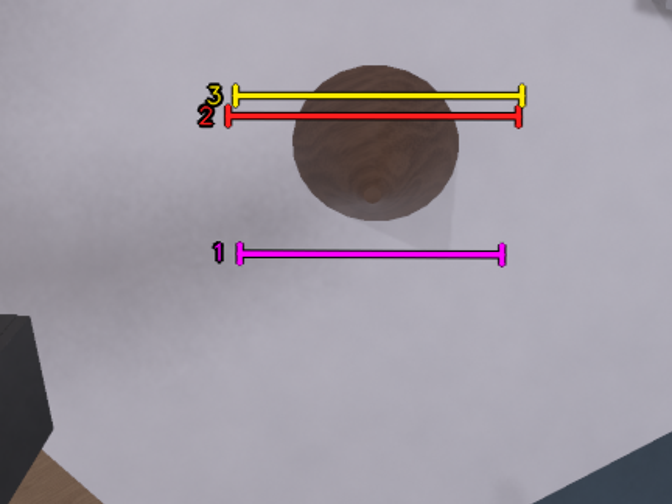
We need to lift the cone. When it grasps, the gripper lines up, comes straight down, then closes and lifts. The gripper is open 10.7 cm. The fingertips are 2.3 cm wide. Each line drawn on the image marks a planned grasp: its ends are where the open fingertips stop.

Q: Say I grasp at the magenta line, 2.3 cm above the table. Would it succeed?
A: No
